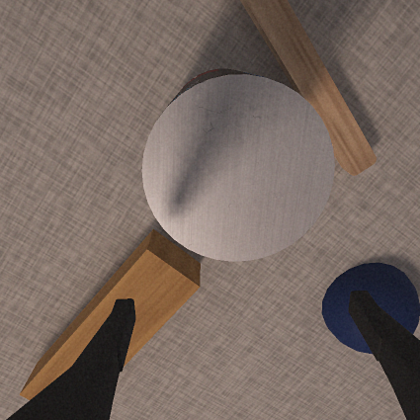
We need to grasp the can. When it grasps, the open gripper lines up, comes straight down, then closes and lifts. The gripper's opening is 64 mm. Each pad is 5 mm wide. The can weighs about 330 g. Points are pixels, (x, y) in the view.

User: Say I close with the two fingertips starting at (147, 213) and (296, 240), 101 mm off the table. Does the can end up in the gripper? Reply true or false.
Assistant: false
